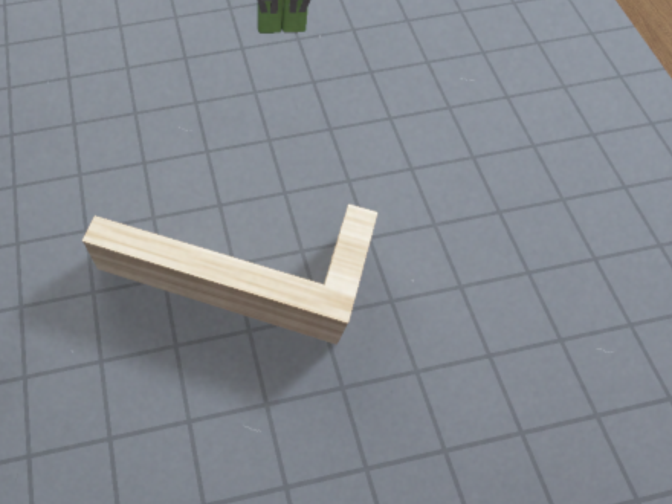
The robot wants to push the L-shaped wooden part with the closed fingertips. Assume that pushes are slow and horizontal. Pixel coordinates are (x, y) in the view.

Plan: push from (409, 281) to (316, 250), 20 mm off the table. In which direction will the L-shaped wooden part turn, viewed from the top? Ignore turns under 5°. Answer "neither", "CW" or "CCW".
CCW
